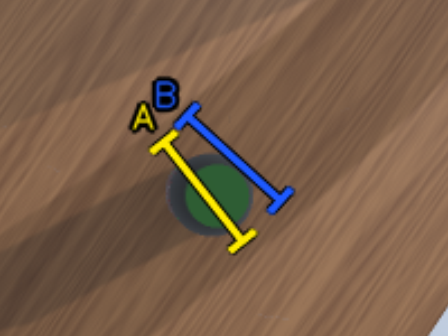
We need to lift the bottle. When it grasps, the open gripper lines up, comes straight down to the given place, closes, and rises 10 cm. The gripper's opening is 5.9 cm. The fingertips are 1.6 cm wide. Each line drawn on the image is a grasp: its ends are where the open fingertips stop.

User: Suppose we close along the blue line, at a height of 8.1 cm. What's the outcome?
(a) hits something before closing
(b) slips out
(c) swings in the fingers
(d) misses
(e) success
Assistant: b
